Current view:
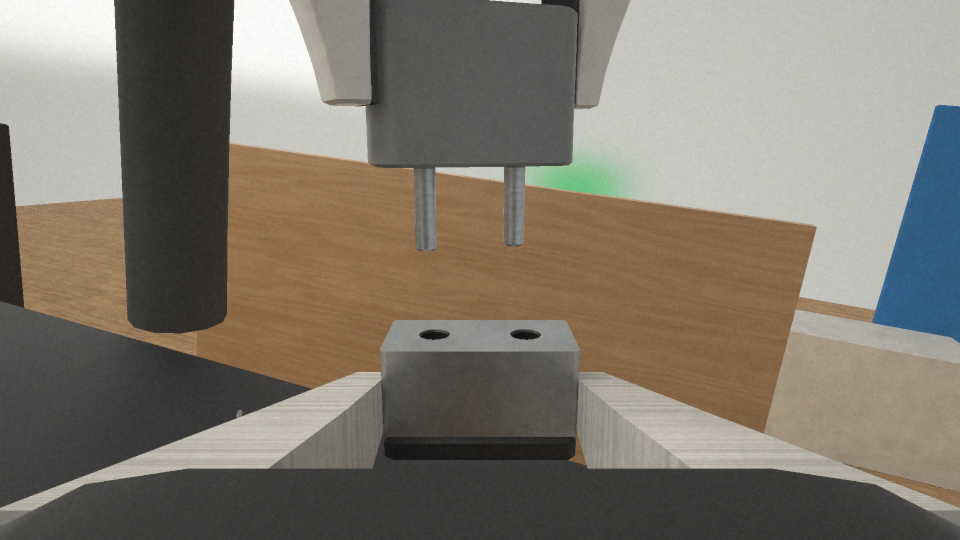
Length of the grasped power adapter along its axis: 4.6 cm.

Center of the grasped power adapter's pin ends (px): (471, 247)
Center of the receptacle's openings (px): (480, 334)
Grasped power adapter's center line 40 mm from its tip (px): (470, 44)
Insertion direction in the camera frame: [0.00, 0.97, 0.22]
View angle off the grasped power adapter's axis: 79.4°
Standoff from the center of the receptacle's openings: 17.7 mm
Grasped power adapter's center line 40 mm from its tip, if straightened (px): (470, 44)
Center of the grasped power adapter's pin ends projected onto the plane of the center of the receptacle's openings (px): (471, 327)

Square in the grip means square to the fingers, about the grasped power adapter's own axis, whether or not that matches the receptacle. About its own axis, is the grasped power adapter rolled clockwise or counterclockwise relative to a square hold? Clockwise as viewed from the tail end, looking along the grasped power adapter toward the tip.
Clockwise

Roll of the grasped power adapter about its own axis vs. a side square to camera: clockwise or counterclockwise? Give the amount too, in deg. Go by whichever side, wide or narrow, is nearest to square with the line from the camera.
Counterclockwise, 16.0°

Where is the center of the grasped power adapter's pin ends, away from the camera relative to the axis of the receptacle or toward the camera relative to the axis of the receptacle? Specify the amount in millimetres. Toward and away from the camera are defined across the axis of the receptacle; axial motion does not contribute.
Away, 4.3 mm

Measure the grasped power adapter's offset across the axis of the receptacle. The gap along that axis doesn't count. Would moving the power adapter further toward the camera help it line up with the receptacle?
Yes

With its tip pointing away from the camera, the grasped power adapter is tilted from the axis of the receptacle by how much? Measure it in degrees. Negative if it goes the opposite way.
-0.1

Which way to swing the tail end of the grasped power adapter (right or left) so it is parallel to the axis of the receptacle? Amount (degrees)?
0.0°

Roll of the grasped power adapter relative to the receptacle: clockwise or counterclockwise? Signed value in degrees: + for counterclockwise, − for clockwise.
17.0
